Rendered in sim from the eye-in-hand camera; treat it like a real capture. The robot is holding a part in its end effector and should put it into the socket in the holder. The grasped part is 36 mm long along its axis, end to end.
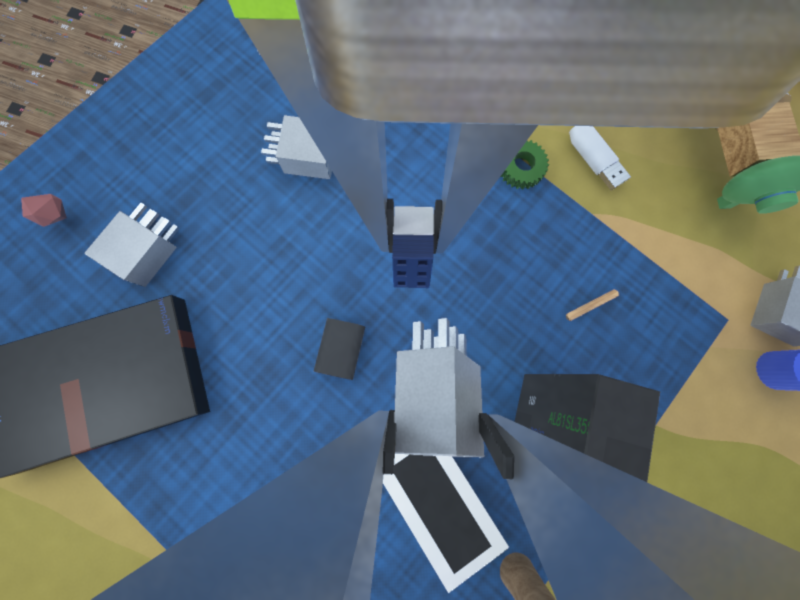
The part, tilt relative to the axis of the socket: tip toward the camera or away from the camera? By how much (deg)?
toward, 4°

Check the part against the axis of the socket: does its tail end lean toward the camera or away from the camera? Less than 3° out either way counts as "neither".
away

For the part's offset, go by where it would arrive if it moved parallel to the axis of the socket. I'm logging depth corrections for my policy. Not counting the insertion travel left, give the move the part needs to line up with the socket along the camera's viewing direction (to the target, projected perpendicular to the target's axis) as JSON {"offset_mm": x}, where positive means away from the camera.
{"offset_mm": 17.0}

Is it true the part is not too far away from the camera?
Yes

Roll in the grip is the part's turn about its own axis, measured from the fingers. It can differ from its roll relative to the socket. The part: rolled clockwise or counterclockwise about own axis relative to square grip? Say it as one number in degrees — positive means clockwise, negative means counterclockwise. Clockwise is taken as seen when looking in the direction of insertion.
-26

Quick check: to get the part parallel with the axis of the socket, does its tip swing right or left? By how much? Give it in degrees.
0°

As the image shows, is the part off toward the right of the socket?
Yes

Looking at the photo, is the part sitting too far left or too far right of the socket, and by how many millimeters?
Too far right, 10.0 mm

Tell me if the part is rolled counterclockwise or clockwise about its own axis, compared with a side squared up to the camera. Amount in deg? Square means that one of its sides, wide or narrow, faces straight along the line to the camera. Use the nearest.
counterclockwise, 21°

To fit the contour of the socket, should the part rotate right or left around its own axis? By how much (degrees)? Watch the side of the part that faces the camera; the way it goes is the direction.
right, 26°

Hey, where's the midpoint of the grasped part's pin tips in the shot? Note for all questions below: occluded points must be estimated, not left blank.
(440, 329)

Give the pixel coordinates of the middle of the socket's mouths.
(412, 274)

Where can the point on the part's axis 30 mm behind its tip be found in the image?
(441, 431)

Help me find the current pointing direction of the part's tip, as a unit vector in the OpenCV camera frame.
[0.03, -0.93, 0.38]

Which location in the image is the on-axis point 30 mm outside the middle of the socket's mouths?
(410, 348)

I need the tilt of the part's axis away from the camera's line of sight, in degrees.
72°

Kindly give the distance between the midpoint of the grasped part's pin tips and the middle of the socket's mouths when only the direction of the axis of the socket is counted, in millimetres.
29.6 mm

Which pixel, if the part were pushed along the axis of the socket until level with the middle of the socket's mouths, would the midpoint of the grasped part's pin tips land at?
(439, 249)

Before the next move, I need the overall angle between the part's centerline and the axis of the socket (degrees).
4°
